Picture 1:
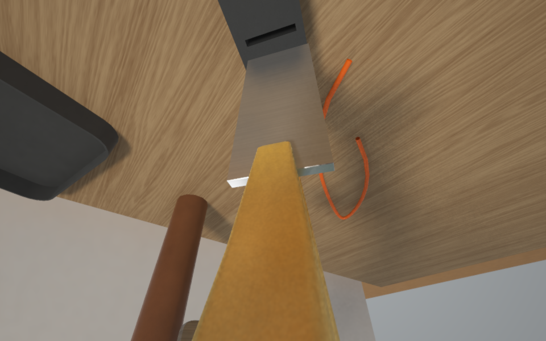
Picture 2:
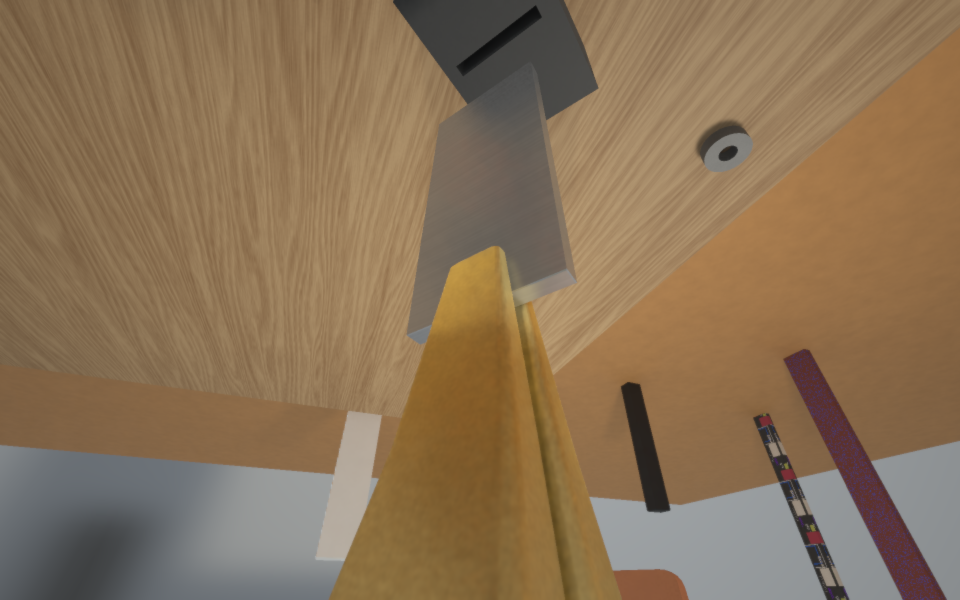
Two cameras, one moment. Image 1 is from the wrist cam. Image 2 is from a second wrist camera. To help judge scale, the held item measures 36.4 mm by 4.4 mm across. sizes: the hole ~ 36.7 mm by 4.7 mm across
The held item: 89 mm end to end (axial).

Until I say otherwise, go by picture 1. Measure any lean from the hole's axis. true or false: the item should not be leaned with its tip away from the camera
false

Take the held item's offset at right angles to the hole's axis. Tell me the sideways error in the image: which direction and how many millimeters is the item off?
Right, 4.8 mm

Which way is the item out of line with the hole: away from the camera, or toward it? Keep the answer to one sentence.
It is out of line toward the camera.

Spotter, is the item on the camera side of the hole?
Yes
